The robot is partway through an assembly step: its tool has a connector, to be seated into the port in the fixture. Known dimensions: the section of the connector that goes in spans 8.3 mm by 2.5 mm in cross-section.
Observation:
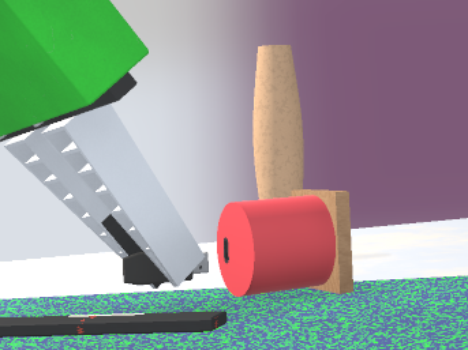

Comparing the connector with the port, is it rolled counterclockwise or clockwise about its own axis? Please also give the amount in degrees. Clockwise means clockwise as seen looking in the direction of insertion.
Hard to tell from this view: probably between 18 degrees clockwise and 14 degrees counterclockwise. I'd look again from closer, or from another side.

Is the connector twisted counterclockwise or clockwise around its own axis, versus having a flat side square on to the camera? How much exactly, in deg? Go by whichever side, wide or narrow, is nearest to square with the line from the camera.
Can't tell exactly from this view: somewhere between 26 degrees clockwise and 6 degrees counterclockwise. I'd look again from closer, or from another side.

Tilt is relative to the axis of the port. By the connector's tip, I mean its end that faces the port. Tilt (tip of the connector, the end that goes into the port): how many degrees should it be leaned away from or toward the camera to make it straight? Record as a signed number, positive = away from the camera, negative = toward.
11°

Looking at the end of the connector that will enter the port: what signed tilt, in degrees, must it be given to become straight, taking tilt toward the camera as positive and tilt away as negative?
-11°

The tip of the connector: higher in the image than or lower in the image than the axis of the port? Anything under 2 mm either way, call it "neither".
lower

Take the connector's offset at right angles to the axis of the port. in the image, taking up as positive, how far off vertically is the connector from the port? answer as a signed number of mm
-4.0 mm

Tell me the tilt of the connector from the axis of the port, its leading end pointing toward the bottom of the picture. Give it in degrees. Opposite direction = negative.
1

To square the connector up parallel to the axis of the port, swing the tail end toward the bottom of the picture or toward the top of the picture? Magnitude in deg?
down, 1 degree

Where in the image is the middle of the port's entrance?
x=226, y=250

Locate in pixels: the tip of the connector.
x=208, y=262

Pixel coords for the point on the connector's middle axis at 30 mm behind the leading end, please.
x=133, y=269

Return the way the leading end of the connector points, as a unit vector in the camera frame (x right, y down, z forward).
[0.93, -0.02, 0.37]

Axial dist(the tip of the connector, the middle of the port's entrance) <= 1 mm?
no

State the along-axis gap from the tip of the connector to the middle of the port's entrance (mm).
8.6 mm

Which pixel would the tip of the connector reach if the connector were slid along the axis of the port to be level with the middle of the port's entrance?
x=227, y=260
